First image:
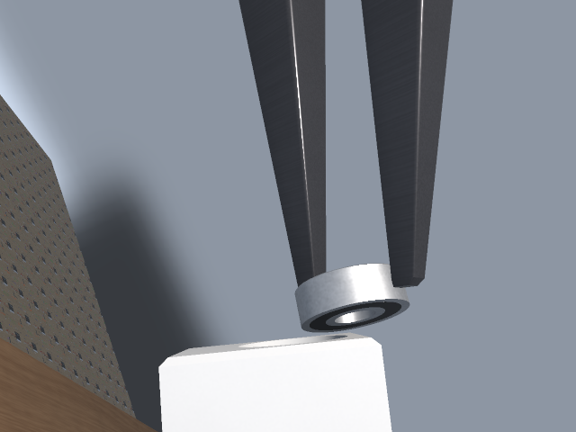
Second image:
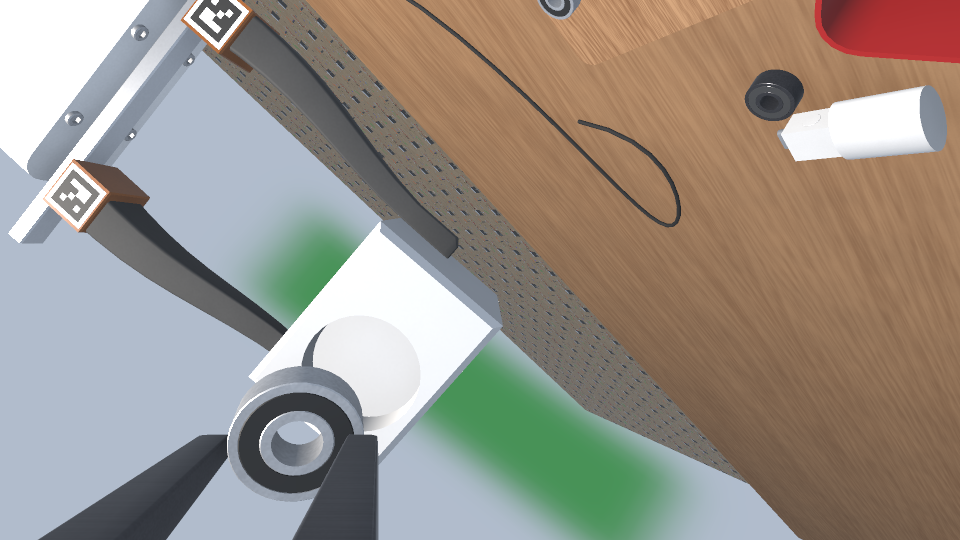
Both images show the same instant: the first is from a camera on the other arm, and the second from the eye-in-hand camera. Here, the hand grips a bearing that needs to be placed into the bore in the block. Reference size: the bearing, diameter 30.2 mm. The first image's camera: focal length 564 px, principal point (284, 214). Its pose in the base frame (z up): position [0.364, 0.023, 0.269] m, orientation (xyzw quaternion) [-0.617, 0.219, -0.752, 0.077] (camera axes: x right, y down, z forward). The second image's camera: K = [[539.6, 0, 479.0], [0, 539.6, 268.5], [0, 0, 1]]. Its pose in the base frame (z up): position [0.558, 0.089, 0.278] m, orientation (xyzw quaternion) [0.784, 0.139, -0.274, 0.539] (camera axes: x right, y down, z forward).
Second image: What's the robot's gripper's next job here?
Tilt the bearing's tail end 14.0° to the left and 6.0° toward the top of the picture, pivoting on its leading end. Move the bearing 14.1 mm to the right and 11.0 mm toward the top of the picture. Then slide it straight in.
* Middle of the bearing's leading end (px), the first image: (355, 316)
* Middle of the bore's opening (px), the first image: (292, 341)
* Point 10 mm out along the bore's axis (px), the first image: (289, 304)
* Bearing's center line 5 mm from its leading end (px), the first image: (351, 299)
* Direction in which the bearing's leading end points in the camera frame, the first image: [0.18, 0.90, -0.41]
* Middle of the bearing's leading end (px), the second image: (300, 423)
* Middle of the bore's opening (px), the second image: (360, 374)
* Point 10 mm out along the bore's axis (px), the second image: (351, 387)
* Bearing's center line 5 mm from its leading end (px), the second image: (299, 433)
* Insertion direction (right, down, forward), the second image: [0.00, -0.12, 0.99]
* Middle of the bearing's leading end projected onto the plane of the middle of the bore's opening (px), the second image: (306, 415)
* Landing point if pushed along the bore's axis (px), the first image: (357, 335)

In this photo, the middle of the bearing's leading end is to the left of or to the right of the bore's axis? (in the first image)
Right

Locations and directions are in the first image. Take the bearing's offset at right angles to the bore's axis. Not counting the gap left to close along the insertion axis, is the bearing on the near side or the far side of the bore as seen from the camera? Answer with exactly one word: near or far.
near

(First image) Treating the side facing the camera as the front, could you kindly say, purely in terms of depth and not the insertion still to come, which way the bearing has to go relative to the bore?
Toward the back

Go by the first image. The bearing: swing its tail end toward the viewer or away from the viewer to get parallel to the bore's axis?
Toward

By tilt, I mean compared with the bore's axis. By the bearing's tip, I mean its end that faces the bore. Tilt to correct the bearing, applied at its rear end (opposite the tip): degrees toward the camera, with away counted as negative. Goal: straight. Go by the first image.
14.1°
